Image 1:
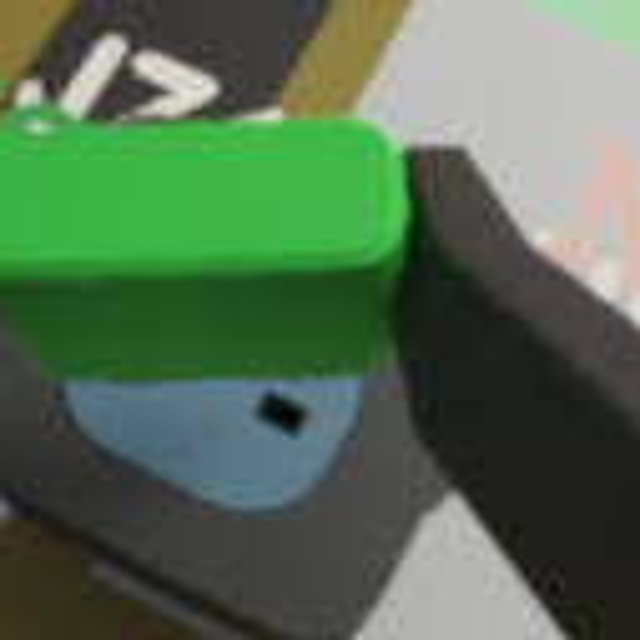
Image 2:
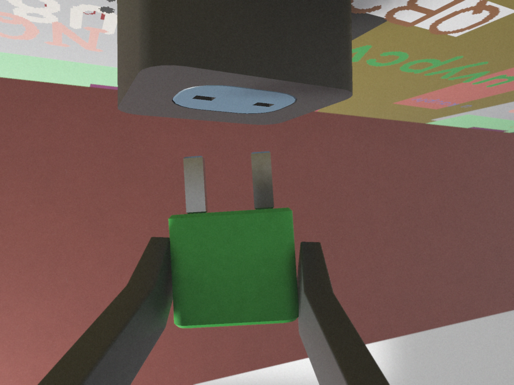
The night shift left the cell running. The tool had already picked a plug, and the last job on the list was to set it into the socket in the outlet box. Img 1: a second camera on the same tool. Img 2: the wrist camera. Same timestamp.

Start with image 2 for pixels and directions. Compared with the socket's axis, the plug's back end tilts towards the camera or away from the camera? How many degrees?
towards, 1°
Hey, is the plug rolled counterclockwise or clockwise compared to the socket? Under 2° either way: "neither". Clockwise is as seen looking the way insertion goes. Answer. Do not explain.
counterclockwise
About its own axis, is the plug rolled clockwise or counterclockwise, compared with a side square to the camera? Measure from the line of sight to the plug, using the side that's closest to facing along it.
counterclockwise
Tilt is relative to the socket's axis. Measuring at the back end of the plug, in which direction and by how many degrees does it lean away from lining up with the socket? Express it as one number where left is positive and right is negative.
-3°
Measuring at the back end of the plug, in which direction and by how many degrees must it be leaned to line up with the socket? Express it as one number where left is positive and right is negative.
+3°
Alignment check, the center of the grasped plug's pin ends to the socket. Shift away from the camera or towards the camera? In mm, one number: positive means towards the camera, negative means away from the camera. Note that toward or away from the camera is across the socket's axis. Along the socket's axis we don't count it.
-4.3
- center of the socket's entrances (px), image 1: (211, 378)
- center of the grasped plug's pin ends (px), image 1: (223, 369)
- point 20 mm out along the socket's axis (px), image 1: (203, 331)
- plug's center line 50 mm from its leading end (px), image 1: (172, 209)
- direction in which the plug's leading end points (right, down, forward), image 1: [0.09, 0.45, 0.89]
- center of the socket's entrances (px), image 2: (234, 101)
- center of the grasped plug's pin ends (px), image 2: (227, 154)
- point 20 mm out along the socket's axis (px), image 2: (235, 160)
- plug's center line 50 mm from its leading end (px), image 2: (236, 308)
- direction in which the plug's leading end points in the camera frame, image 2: [-0.06, -1.00, 0.04]
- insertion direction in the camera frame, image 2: [-0.01, -1.00, 0.02]
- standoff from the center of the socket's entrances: 18.6 mm
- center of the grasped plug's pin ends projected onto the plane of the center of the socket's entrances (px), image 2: (226, 98)
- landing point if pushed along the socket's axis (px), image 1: (228, 409)
